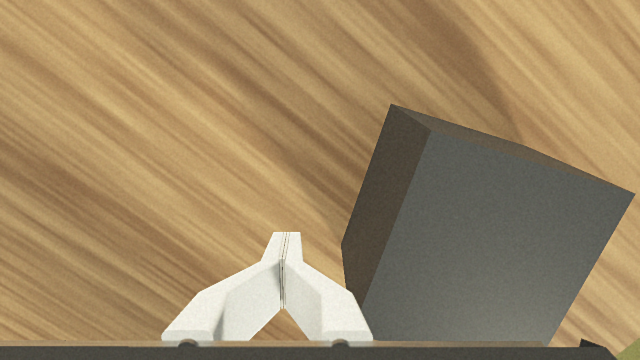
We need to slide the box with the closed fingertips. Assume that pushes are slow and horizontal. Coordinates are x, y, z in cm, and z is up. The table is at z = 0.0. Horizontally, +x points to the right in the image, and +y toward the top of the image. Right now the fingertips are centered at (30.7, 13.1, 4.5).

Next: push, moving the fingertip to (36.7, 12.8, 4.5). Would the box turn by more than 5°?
Yes.

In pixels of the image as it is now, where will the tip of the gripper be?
(437, 261)

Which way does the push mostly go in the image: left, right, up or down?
right

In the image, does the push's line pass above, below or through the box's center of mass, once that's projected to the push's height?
Below it
